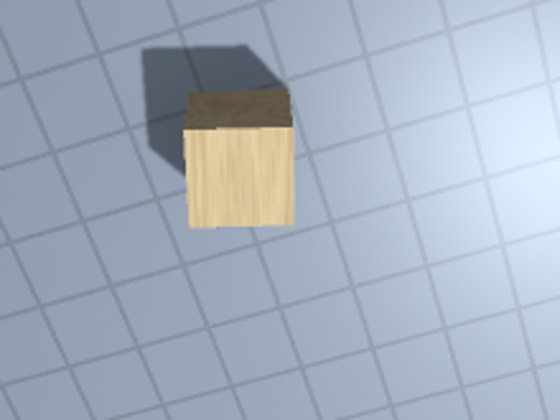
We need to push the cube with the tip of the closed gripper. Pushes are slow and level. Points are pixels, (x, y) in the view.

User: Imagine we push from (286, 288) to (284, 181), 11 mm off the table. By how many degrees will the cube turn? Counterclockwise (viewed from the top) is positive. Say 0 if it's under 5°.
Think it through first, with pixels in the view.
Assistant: In the view, it goes mostly up.
The center of mass is at (240, 157). Projected to the push's height, it's at (240, 152).
The push's line passes right of the center of mass.
Pushing up, right of the center of mass, turns it counterclockwise.
Answer: 21
